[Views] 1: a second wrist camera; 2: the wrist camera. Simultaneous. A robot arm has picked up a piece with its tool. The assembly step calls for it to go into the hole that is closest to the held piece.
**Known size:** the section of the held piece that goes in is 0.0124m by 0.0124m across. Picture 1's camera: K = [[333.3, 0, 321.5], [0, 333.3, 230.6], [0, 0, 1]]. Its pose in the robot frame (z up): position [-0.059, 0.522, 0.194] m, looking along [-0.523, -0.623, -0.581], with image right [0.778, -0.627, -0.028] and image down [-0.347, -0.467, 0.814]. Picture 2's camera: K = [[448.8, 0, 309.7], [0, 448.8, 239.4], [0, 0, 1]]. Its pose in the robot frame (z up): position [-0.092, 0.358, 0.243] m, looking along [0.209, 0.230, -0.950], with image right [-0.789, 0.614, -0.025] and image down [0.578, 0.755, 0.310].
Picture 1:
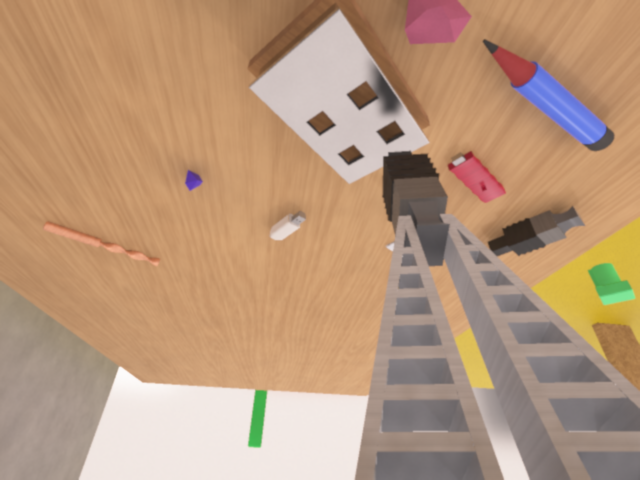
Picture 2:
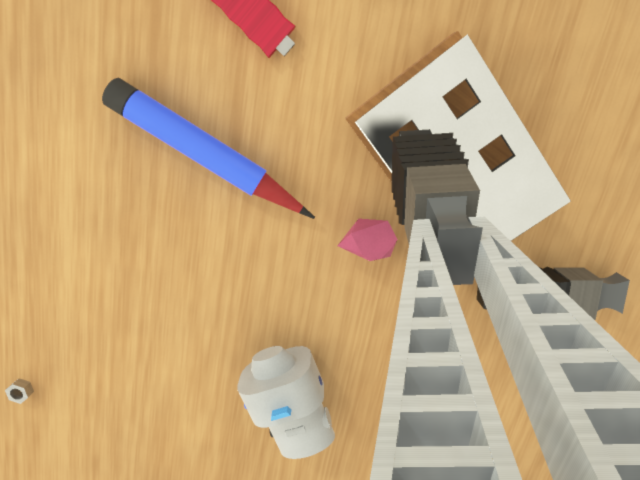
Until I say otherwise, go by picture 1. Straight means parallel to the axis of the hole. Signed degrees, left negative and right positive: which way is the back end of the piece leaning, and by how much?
+5°
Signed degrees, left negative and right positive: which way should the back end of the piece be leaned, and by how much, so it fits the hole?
-5°
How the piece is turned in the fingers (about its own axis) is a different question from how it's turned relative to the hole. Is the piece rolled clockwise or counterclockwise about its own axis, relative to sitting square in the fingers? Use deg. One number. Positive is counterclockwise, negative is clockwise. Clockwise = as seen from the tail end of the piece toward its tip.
+1
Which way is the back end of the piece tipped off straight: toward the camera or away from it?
The back end is tipped toward the camera.
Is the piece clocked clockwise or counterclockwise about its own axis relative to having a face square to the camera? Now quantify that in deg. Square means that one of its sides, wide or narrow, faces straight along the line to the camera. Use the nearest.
21° clockwise
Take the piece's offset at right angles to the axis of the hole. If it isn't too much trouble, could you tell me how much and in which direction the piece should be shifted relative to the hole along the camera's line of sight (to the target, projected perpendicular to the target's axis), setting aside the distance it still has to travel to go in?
1.0 mm toward the camera
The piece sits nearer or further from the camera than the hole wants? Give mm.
Further, 1.0 mm.
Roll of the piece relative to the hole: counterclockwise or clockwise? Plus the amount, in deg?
34° clockwise
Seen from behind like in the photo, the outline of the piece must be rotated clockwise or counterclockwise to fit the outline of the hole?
counterclockwise
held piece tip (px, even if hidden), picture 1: [398, 161]
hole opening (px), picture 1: [390, 132]
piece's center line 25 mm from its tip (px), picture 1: [406, 182]
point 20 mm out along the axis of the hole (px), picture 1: [394, 155]
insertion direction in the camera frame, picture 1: [0.03, -0.81, 0.58]
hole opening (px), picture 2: [408, 139]
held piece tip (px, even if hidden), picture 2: [413, 143]
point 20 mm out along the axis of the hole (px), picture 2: [416, 143]
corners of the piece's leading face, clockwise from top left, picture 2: [399, 131], [428, 129], [426, 155], [398, 157]
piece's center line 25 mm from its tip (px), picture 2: [424, 172]
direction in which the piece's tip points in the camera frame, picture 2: [0.03, -0.59, 0.81]
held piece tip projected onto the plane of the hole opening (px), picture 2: [403, 138]
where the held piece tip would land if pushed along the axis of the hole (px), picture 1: [394, 133]
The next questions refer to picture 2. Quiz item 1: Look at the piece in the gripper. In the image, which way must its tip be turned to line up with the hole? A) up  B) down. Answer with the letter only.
B
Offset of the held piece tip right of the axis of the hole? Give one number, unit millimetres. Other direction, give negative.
-2.3
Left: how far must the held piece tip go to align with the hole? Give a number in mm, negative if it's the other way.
-2.3
